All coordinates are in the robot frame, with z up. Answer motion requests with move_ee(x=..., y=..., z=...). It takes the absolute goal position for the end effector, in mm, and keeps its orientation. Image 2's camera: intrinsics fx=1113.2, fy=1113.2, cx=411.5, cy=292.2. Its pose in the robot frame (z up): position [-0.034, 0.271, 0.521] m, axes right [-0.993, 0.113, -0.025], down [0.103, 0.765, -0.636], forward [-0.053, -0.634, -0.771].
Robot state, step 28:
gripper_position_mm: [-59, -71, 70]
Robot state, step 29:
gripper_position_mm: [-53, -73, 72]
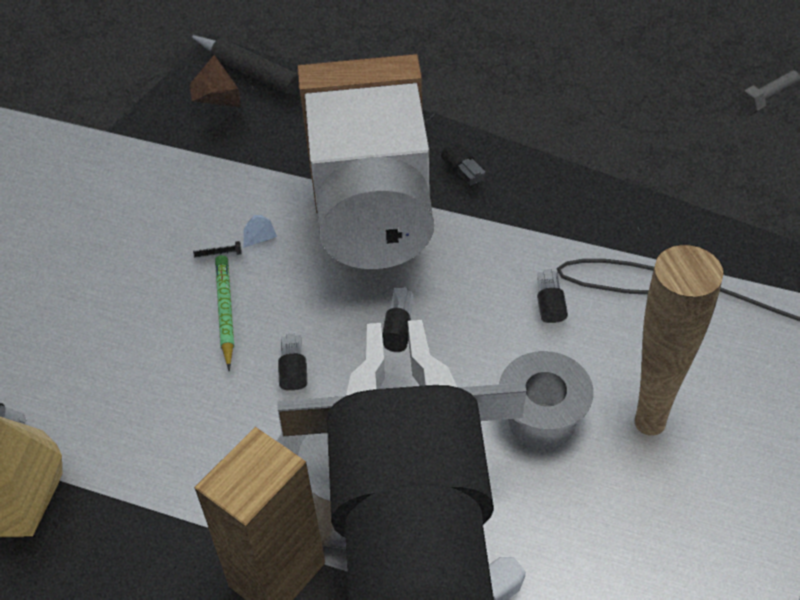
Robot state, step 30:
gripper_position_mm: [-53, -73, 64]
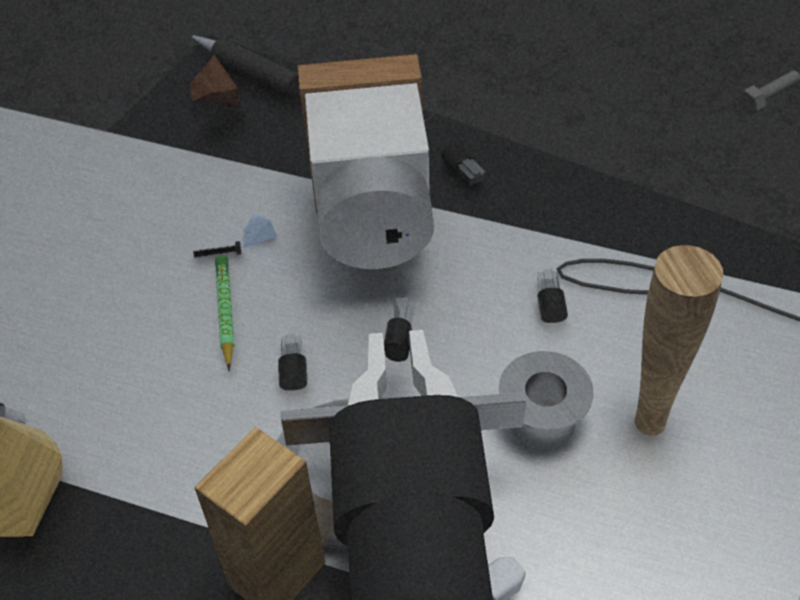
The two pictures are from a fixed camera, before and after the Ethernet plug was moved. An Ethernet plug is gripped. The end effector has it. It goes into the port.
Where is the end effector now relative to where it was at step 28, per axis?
[6, -2, -6]
